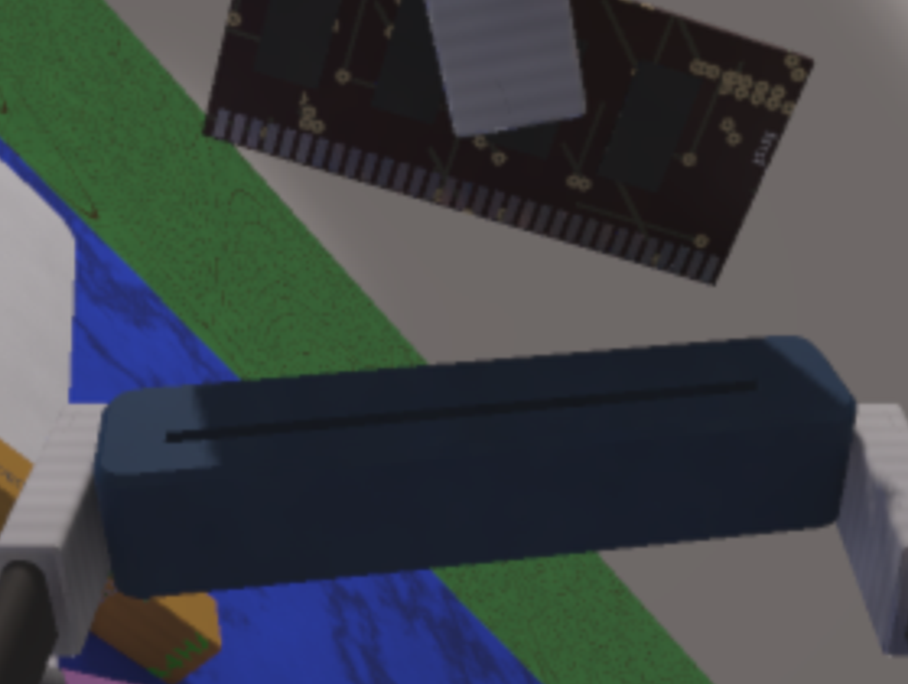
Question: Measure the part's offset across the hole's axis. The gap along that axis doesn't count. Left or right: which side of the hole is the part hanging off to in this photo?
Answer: left
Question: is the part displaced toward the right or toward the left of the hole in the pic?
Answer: toward the left
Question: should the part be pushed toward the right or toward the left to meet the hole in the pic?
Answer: toward the right
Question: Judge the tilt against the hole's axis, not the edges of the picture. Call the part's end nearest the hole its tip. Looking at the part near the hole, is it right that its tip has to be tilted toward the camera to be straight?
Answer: No
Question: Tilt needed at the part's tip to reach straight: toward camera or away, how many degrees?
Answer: Away, 2°
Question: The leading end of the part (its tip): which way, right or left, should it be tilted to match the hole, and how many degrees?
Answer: Right, 18°
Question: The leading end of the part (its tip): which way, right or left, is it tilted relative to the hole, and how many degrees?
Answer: Left, 18°
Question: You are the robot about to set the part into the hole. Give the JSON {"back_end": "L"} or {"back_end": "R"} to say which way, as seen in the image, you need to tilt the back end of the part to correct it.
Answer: {"back_end": "L"}
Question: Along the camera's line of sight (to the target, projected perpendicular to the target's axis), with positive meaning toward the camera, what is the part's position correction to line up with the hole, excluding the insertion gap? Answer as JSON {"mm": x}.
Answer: {"mm": 26.3}
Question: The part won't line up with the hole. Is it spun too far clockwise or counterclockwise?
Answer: It's spun 10° too far clockwise.
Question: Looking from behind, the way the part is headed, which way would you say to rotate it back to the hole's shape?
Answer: Counterclockwise.
